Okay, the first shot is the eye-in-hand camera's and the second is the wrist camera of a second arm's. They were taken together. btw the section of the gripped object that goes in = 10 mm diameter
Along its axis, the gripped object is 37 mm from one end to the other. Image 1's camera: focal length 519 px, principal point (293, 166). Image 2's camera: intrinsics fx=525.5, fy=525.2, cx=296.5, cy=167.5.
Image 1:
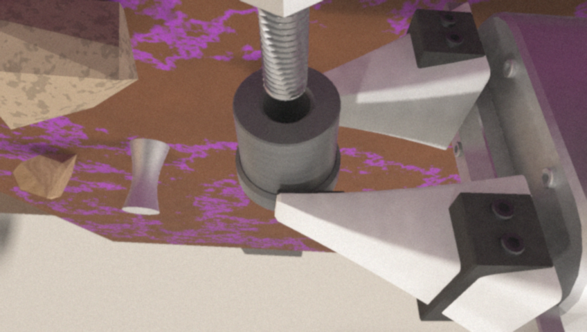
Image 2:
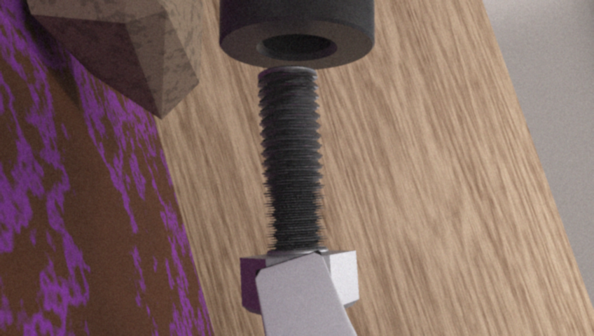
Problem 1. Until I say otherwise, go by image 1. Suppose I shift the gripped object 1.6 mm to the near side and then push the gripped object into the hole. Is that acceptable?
Not yet. Tilt the gripped object's tail end 3° to the far side, pivoting on its tip. Then make that move, and guide it straight in.
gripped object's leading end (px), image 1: (285, 84)
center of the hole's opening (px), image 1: (286, 101)
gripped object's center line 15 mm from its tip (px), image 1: (284, 36)
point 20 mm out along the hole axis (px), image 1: (285, 35)
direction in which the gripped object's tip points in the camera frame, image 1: [0.00, 0.50, 0.87]
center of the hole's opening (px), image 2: (297, 48)
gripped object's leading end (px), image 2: (287, 73)
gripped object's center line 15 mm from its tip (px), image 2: (292, 166)
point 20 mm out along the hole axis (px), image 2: (297, 171)
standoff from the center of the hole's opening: 4.1 mm
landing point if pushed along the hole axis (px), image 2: (287, 48)
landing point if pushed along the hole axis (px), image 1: (285, 96)
